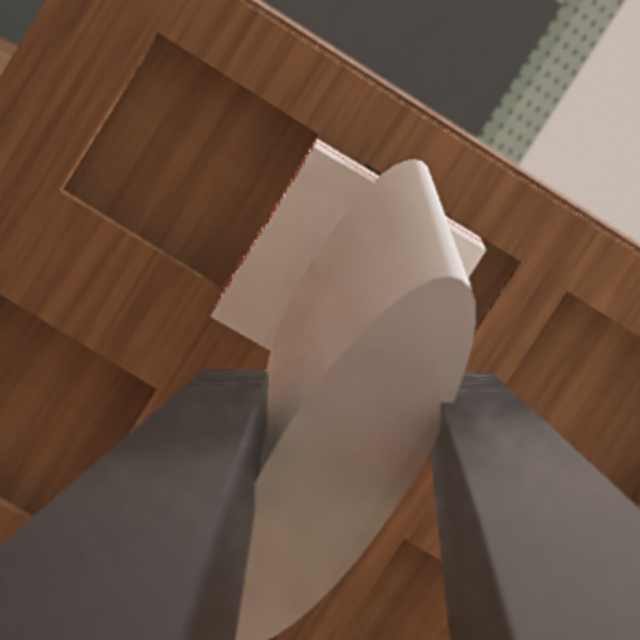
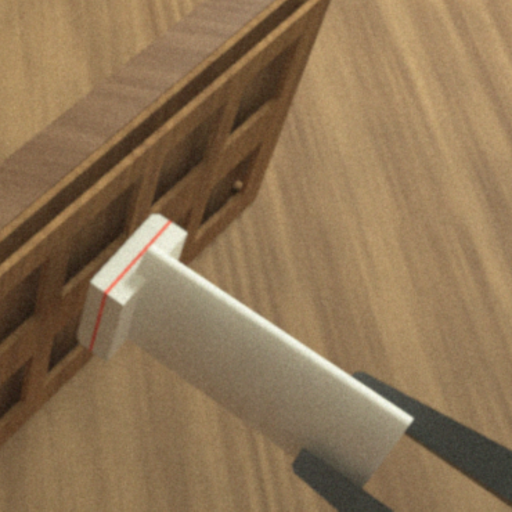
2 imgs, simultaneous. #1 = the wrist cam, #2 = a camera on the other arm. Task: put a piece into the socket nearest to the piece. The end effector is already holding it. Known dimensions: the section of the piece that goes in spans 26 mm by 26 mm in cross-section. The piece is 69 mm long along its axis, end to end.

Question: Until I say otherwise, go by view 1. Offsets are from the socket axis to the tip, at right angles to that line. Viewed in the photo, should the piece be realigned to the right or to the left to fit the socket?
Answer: Right

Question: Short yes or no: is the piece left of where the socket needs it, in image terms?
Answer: Yes

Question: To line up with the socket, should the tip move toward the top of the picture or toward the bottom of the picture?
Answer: Down

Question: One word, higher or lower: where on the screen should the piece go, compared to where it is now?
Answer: lower

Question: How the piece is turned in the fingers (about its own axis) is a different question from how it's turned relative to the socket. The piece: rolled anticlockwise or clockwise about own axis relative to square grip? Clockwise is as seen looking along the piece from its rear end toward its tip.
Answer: Clockwise

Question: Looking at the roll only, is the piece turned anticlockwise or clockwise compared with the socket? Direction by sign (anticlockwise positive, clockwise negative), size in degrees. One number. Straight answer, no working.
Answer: 1

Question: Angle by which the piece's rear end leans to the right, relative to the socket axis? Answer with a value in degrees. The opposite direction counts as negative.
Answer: 3

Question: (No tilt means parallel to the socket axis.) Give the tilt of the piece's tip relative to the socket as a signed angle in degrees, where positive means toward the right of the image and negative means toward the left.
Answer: -3°

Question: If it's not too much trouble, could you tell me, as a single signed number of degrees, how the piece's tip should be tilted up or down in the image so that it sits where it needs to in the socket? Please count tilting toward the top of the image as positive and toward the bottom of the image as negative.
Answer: -3°

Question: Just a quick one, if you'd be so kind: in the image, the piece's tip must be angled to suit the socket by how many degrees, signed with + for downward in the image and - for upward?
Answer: +3°
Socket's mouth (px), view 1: (394, 290)
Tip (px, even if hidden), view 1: (349, 266)
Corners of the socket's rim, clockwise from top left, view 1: (365, 163), (521, 262), (422, 414), (266, 318)
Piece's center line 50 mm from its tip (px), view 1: (346, 387)
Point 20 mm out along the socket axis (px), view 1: (391, 321)
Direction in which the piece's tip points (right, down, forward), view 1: [-0.08, -0.15, 0.98]
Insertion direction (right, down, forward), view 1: [-0.03, -0.10, 0.99]
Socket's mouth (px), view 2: (102, 236)
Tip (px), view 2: (114, 276)
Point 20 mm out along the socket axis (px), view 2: (167, 285)
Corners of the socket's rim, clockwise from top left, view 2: (73, 235), (144, 172), (128, 237), (60, 298)
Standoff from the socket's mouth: 9.9 mm
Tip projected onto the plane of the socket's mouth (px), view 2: (82, 251)
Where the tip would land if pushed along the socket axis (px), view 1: (352, 254)
